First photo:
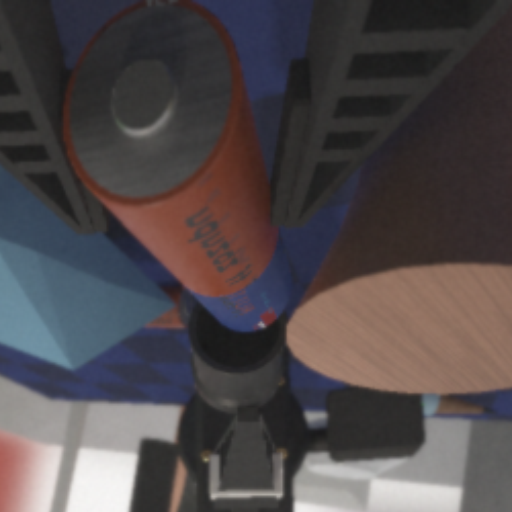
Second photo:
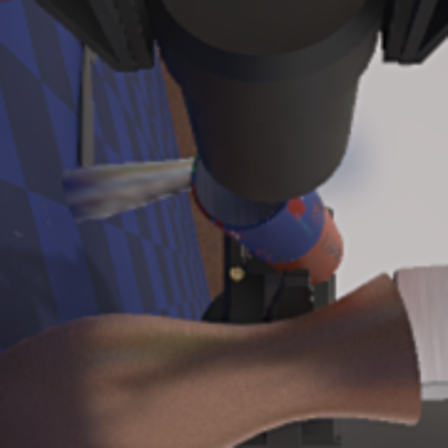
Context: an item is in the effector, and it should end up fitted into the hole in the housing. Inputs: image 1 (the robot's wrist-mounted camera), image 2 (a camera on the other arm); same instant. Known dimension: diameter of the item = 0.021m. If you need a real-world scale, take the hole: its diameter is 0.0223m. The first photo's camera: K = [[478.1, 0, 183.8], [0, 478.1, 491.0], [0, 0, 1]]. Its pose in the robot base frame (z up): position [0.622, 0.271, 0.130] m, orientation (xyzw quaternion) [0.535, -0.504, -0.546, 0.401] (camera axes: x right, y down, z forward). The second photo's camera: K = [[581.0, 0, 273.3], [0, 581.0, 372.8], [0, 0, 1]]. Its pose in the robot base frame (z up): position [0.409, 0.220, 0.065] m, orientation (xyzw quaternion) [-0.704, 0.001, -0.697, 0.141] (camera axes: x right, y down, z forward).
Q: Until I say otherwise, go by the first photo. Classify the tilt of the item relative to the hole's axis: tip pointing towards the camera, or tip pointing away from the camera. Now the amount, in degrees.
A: Away, 13°
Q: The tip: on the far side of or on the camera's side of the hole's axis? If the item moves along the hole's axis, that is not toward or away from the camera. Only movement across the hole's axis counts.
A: Far side
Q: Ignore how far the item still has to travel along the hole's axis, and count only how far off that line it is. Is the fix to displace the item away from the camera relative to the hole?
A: No
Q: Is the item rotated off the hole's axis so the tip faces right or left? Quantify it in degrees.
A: Right, 10°
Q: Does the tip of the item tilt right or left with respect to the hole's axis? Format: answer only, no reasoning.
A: Right
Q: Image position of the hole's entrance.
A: (237, 326)
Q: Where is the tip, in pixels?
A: (248, 288)
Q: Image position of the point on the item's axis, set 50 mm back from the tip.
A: (195, 191)
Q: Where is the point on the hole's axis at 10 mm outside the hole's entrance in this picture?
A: (238, 308)
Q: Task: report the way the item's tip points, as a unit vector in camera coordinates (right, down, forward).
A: [0.29, -0.12, 0.95]
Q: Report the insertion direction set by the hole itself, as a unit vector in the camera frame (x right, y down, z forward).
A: [0.10, 0.11, 0.99]
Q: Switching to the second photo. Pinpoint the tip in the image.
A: (242, 174)
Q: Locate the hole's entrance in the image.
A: (271, 132)
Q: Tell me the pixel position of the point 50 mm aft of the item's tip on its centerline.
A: (296, 235)
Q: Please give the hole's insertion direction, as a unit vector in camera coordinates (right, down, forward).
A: [-0.02, -0.20, -0.98]
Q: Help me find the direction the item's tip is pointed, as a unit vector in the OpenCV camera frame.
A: [-0.24, 0.00, -0.97]
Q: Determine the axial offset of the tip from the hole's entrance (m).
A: 0.009 m
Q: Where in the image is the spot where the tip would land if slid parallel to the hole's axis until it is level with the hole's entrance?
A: (238, 147)
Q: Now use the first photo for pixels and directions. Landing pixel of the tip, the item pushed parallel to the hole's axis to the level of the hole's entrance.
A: (247, 305)
